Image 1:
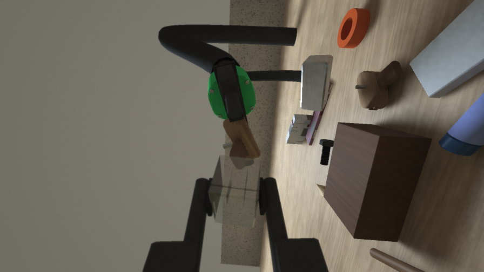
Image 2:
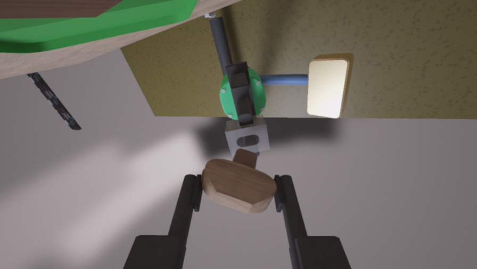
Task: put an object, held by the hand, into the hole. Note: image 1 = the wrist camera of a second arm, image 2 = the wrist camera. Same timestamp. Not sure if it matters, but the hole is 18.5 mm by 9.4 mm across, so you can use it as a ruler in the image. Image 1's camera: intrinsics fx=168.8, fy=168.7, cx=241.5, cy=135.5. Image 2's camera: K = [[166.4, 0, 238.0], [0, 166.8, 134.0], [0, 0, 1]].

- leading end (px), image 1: [236, 160]
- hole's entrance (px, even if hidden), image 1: [239, 174]
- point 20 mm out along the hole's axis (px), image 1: [243, 151]
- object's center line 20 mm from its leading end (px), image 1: [240, 145]
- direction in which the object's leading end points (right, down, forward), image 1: [-0.12, 0.48, -0.87]
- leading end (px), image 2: [246, 154]
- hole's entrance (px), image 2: [248, 141]
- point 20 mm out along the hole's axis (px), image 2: [249, 154]
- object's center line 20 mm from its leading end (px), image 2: [241, 172]
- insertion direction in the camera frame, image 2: [-0.01, -0.43, 0.90]
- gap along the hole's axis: 13 mm
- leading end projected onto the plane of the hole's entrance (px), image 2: [246, 145]
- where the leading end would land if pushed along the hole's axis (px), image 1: [233, 176]
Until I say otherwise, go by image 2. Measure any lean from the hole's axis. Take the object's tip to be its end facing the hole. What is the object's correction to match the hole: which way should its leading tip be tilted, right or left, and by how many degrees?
Left, 12 degrees
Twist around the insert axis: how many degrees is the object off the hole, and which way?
27°, clockwise
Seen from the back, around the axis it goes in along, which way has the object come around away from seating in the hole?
Clockwise
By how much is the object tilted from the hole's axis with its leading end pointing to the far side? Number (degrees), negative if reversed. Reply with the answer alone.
-1
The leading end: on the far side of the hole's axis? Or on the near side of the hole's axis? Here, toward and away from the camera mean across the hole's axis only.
far side
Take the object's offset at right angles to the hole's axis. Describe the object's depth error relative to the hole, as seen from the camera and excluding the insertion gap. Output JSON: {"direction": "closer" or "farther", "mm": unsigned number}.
{"direction": "farther", "mm": 4}
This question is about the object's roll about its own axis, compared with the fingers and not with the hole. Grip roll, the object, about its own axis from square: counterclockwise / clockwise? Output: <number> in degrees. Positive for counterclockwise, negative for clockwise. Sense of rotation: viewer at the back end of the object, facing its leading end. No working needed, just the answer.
-14
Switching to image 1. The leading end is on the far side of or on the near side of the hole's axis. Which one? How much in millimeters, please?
3 mm to the far side
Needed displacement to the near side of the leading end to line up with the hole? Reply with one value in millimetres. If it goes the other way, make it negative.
+3
